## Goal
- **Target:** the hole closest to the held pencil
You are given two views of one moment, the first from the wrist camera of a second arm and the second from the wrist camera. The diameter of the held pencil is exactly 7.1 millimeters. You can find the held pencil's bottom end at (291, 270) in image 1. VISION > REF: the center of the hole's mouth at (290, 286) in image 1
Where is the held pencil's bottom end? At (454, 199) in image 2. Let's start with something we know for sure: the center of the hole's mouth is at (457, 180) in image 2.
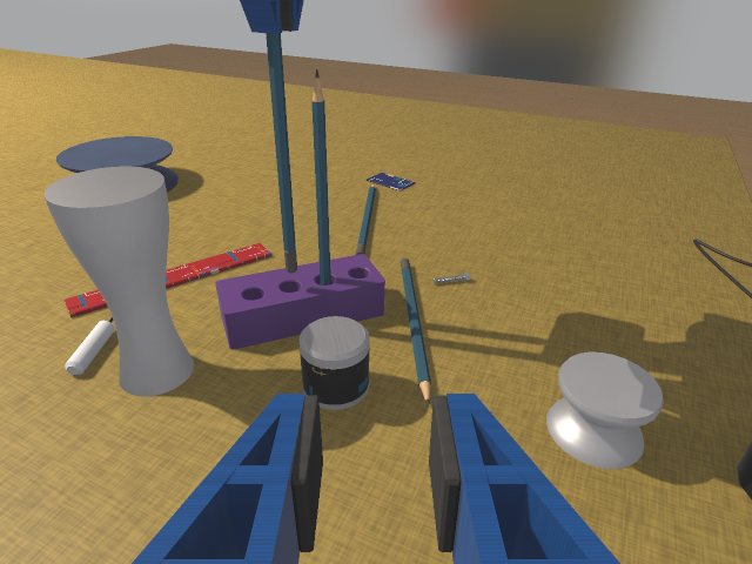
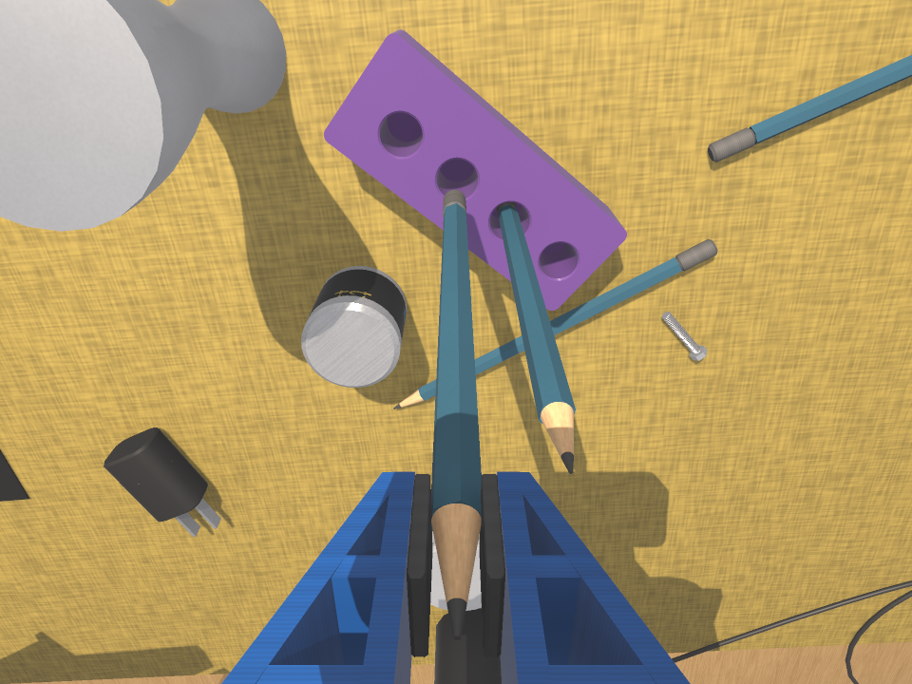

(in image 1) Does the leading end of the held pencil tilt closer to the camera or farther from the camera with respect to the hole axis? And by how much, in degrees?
0 degrees

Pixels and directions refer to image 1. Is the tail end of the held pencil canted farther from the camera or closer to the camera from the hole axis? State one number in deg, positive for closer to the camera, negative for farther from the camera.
0

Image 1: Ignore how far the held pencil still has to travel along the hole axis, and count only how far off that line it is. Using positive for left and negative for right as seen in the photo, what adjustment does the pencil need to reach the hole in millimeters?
+2 mm

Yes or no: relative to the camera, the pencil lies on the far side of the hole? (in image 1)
No

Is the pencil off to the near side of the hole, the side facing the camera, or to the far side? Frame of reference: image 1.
near
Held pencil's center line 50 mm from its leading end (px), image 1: (285, 193)
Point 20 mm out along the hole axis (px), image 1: (287, 258)
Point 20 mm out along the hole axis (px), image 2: (457, 197)
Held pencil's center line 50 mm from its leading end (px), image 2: (454, 259)
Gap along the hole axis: 12 mm
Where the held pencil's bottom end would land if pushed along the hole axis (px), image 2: (454, 189)
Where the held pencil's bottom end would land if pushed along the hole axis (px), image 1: (293, 288)

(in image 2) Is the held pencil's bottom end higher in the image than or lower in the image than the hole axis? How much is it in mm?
Lower, 3 mm

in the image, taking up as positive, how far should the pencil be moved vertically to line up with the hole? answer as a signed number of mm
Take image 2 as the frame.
+3 mm
